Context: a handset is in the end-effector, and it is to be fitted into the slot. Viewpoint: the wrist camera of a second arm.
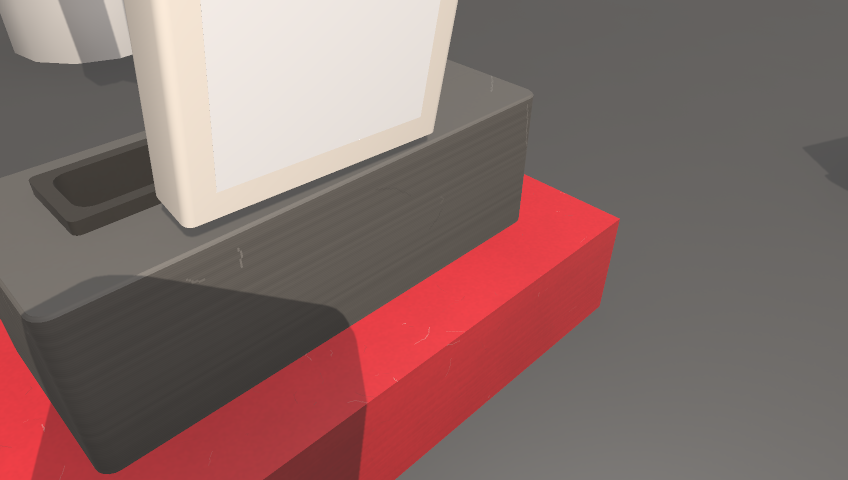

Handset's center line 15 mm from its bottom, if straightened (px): (300, 68)
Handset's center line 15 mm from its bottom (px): (313, 74)
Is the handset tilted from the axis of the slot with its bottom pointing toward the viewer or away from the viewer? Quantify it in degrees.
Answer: 8° away
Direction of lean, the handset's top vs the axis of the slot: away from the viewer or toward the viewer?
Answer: Toward
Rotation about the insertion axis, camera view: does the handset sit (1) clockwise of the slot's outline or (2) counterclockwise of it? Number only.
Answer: 1
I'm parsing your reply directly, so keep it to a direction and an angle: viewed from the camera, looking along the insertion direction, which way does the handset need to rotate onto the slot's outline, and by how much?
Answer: counterclockwise 2°
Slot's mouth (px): (212, 140)
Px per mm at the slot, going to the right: 6.2
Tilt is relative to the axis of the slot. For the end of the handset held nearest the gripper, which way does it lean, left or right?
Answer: right
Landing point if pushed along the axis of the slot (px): (310, 169)
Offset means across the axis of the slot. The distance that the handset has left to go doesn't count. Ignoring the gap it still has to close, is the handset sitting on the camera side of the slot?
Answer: Yes
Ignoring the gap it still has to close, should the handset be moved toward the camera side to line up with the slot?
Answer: No
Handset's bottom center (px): (309, 161)
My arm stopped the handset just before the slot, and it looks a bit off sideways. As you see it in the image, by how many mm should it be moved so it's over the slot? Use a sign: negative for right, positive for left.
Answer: +14.7 mm
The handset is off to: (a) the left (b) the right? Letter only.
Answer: b
